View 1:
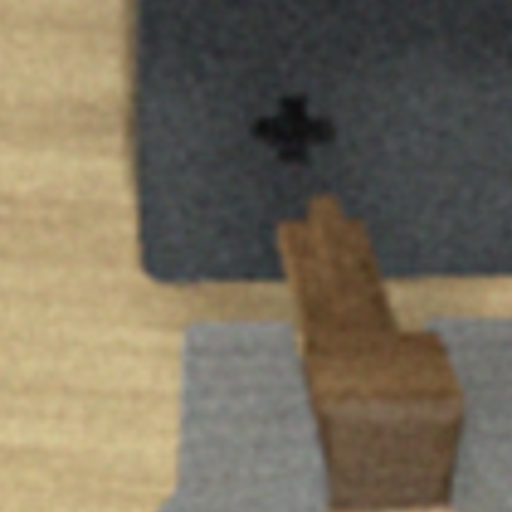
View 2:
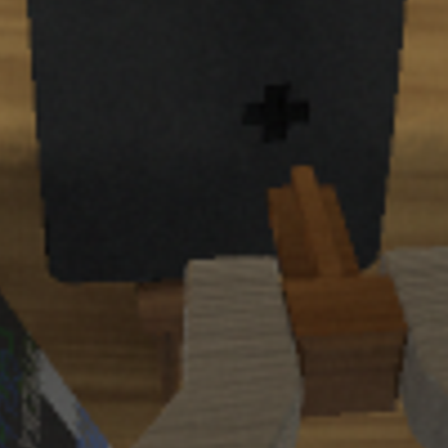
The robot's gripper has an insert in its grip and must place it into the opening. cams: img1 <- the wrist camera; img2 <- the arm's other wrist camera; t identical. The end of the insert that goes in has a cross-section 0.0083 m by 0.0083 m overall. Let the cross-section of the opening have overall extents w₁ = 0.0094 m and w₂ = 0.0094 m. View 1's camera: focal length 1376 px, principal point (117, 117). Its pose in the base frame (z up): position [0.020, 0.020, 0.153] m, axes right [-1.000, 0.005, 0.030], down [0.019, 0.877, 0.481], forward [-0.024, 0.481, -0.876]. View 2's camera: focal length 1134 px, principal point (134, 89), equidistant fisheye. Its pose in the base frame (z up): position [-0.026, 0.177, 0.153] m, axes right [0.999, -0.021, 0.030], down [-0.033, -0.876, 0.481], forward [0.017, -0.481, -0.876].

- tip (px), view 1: (320, 231)
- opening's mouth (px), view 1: (293, 130)
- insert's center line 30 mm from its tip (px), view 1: (378, 431)
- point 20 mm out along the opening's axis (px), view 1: (320, 226)
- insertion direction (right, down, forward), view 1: [-0.03, -0.48, 0.88]
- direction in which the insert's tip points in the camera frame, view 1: [-0.03, -0.48, 0.88]
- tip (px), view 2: (299, 194)
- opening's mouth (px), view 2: (276, 113)
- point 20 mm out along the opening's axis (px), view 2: (297, 192)
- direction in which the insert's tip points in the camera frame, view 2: [-0.03, -0.48, 0.88]
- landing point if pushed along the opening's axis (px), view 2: (277, 112)
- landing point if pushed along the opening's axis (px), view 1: (291, 131)

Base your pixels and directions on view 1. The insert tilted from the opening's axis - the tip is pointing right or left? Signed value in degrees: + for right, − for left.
0

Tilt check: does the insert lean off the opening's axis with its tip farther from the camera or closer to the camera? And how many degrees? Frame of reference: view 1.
0 degrees

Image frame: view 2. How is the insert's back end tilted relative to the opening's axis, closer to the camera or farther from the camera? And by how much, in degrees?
0 degrees
